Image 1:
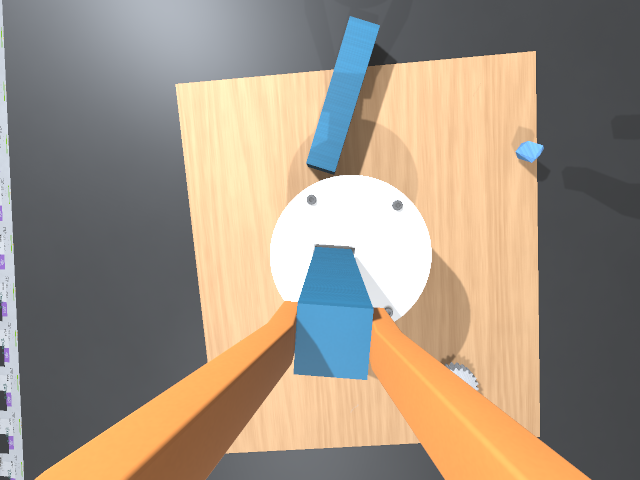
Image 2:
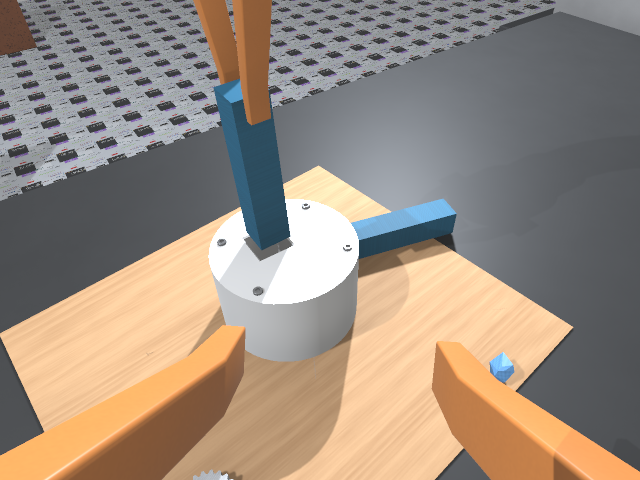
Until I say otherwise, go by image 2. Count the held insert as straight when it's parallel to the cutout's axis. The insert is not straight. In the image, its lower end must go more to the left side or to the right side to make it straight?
left
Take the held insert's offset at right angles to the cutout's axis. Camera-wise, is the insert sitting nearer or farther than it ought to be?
farther
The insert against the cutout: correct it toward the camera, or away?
toward the camera
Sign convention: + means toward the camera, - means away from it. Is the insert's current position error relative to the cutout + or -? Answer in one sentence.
The error is -.
